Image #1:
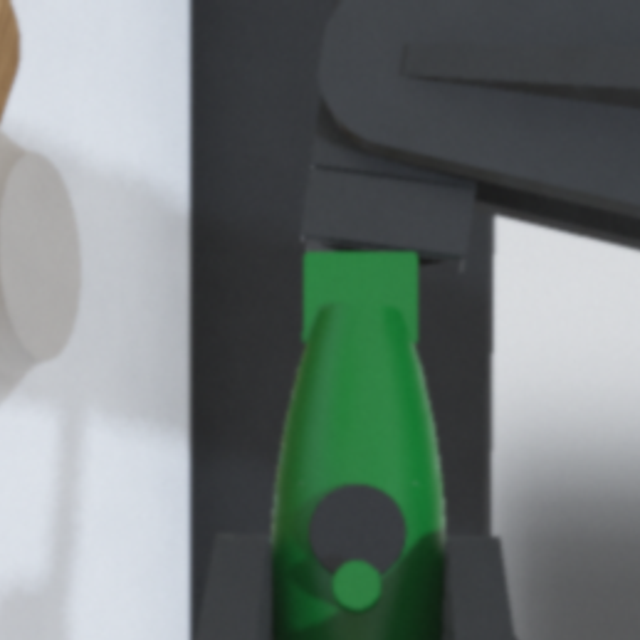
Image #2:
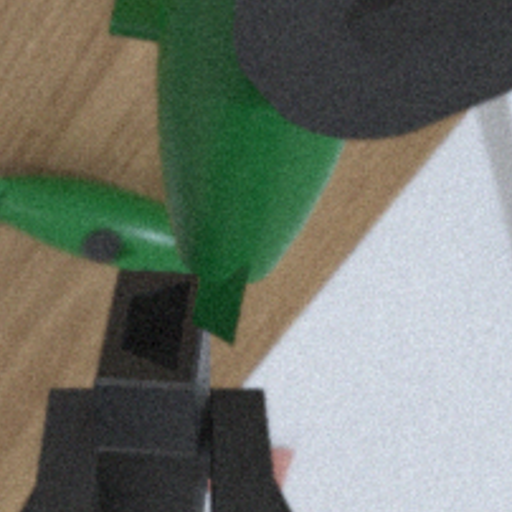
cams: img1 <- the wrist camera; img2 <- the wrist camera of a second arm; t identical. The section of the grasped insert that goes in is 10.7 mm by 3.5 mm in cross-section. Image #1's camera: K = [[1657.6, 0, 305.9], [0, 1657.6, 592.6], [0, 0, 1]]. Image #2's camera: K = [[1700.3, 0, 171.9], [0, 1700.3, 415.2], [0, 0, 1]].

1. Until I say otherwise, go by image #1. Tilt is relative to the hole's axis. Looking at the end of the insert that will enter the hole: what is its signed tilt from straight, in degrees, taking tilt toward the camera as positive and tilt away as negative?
-8°
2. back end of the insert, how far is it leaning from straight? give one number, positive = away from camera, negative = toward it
-8°
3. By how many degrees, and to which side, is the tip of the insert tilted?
8° to the left
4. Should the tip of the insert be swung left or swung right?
It should be swung right.
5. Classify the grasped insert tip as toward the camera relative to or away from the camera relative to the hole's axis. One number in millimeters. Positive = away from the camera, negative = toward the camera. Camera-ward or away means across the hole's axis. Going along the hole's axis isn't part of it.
-4.9
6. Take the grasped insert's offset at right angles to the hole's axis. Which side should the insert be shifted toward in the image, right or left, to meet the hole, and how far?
Right, 2.1 mm
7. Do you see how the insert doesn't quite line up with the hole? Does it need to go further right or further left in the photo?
It needs to go further right.
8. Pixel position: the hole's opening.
x=382, y=256
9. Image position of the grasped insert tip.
x=361, y=257
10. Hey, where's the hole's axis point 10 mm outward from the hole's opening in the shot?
x=367, y=357
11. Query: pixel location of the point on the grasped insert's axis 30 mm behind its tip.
x=357, y=570
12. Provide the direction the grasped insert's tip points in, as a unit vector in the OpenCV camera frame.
[0.01, -0.99, 0.12]
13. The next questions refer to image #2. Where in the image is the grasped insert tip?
x=217, y=300
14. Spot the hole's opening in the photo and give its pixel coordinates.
x=154, y=323
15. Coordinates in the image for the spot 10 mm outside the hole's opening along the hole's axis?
x=153, y=218
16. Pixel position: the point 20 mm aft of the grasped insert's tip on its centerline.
x=254, y=103
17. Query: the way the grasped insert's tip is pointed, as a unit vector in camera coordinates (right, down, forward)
[-0.12, 0.67, 0.73]
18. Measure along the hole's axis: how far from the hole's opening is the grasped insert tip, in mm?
1.3 mm
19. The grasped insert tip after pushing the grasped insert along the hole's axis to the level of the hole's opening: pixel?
x=217, y=313
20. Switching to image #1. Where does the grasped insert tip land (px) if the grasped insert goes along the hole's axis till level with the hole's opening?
x=363, y=244
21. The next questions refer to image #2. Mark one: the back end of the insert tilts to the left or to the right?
right
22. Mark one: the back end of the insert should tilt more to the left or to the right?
left
